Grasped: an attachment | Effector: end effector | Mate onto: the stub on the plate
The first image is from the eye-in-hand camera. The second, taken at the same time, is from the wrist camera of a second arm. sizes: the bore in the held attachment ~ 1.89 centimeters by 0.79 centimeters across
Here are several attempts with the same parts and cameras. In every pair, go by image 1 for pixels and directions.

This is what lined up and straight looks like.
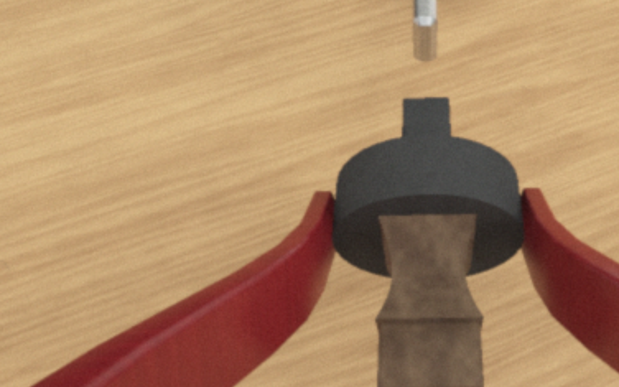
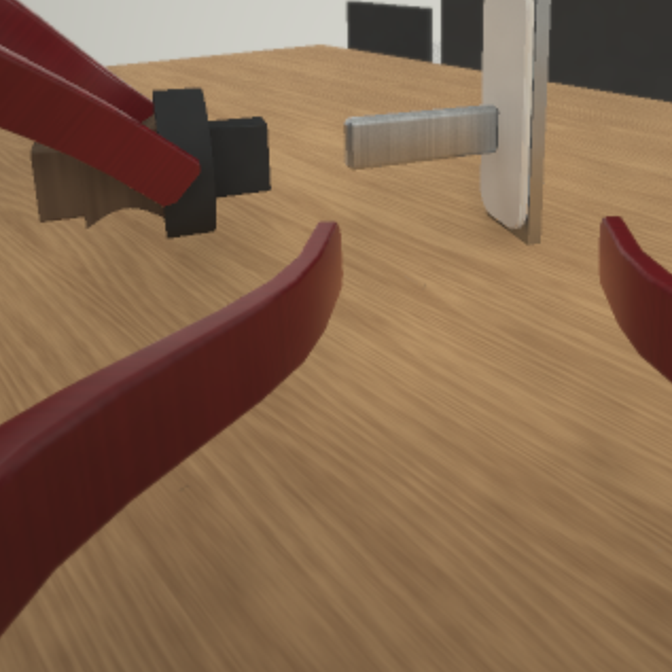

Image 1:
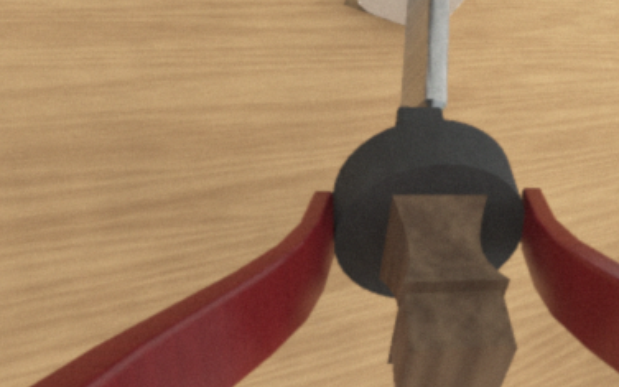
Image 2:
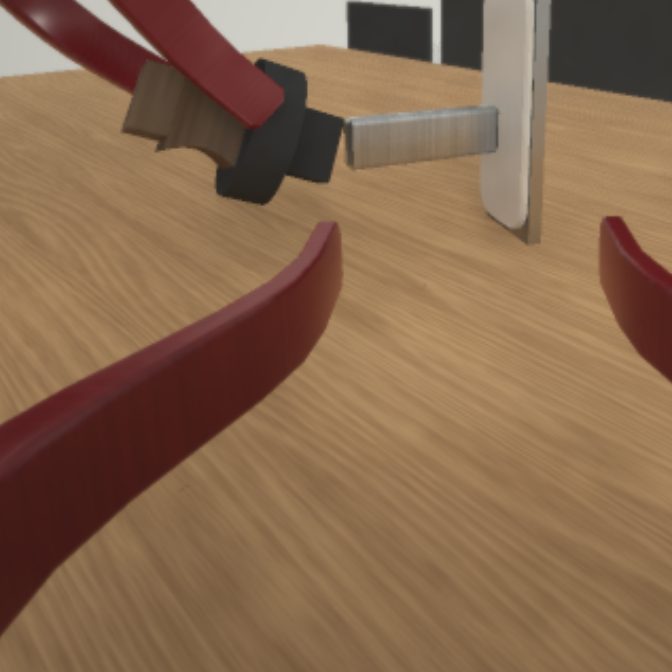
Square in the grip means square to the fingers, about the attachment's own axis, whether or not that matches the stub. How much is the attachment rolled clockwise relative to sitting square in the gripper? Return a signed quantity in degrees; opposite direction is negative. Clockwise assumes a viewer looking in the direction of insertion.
+8.9
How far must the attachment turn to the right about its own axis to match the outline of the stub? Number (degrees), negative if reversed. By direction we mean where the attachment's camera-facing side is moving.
+17.8
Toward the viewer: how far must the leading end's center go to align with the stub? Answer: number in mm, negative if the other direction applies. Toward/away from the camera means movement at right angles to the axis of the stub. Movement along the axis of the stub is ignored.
+1
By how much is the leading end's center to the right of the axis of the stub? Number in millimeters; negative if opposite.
-2
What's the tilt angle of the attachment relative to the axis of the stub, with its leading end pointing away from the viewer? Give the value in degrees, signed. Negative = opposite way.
+20.2

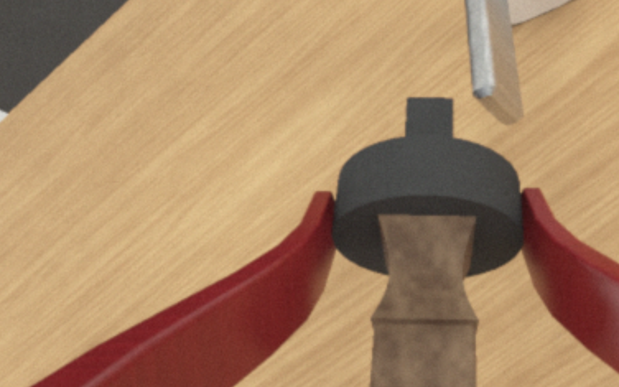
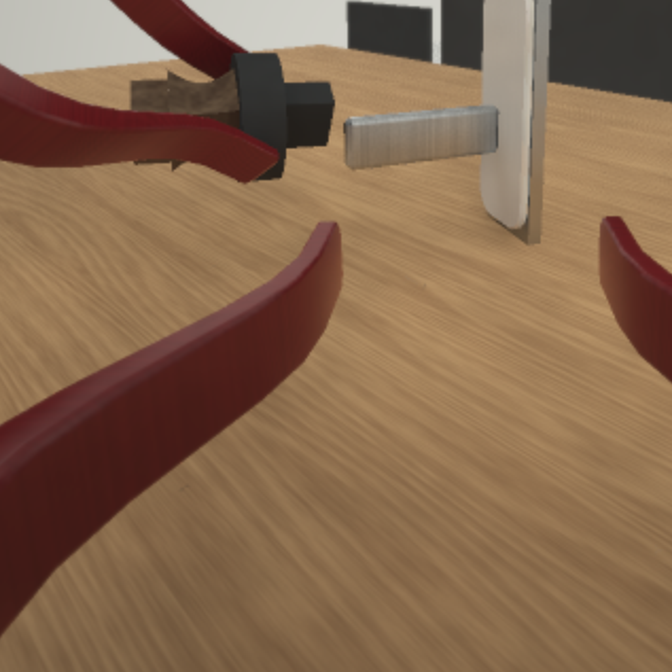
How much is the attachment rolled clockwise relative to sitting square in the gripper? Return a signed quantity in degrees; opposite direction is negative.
0.0
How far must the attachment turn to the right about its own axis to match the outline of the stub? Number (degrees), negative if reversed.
-33.0
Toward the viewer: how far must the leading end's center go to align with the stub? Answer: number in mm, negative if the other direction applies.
+1
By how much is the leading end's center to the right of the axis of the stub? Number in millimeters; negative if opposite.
-17
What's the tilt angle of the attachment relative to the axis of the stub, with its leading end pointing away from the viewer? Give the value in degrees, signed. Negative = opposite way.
+1.0

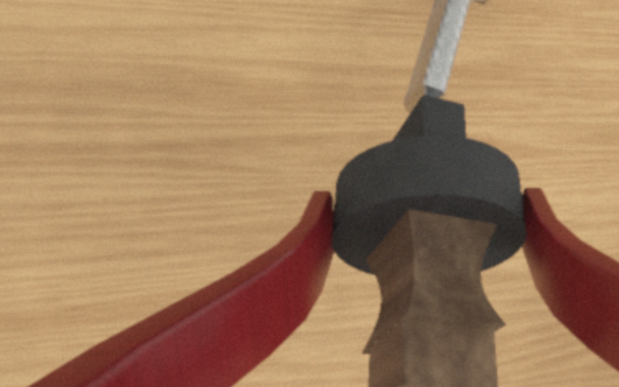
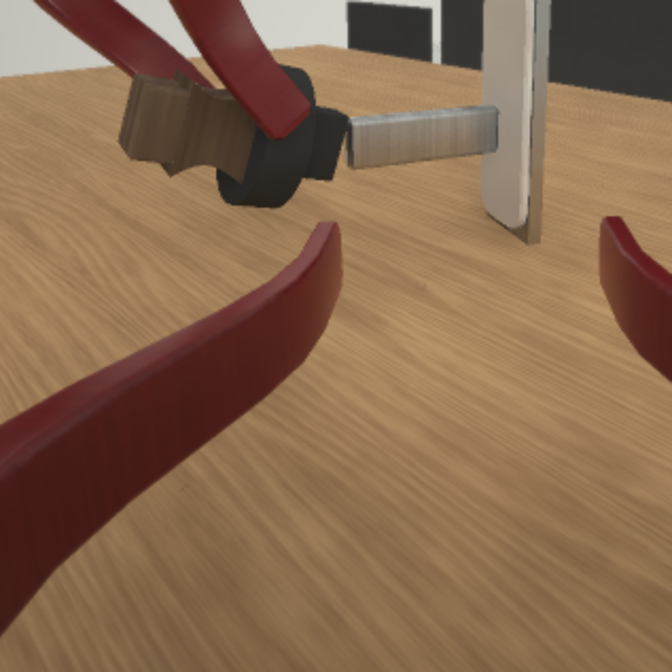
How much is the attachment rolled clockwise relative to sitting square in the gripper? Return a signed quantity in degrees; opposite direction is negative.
+22.6
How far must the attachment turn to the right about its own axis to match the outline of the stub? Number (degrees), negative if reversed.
-1.6
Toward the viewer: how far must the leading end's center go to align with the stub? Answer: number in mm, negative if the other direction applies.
0
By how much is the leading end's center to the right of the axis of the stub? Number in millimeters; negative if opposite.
+2
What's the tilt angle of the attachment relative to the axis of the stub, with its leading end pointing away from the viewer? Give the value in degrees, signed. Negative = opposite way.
+14.4

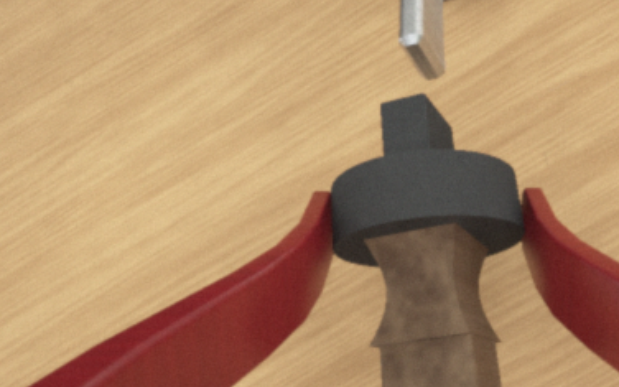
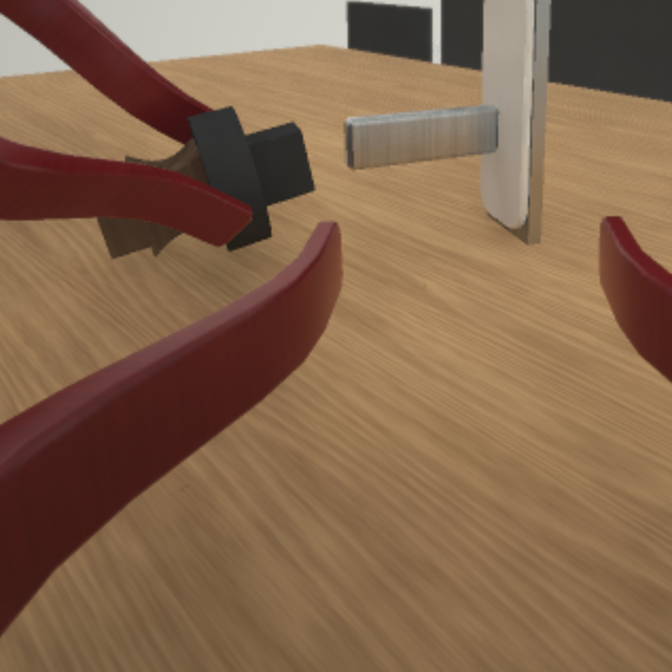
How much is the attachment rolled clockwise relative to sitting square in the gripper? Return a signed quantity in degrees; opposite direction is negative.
-18.4
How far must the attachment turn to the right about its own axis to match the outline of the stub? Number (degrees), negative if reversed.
-3.0
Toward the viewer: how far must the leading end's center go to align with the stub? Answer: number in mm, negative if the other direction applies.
+4
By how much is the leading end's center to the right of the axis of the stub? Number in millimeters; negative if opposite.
-1
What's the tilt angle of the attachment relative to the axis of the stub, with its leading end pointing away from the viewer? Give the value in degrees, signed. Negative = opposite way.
-9.7
